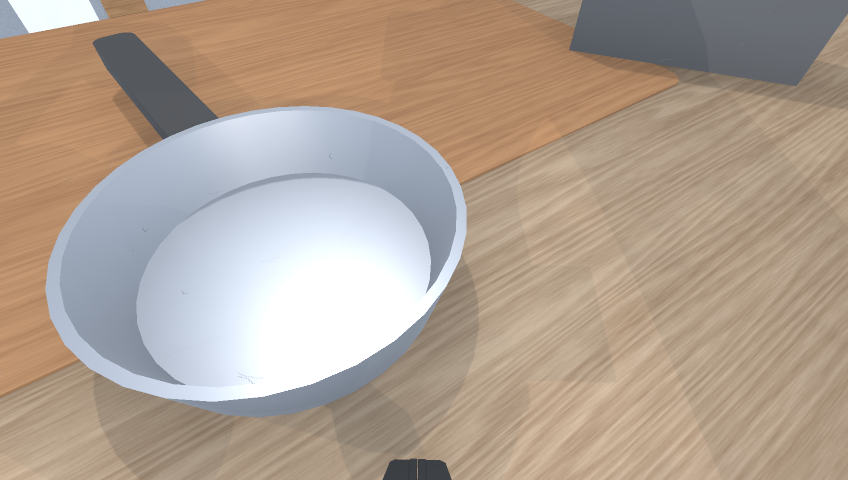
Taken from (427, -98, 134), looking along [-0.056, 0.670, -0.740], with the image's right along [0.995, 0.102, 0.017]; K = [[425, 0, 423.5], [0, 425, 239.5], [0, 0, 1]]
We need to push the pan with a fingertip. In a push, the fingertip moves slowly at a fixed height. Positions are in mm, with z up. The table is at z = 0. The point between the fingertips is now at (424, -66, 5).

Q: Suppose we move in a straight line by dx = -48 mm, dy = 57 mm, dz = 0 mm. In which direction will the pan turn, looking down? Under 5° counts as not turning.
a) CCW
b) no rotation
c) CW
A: b
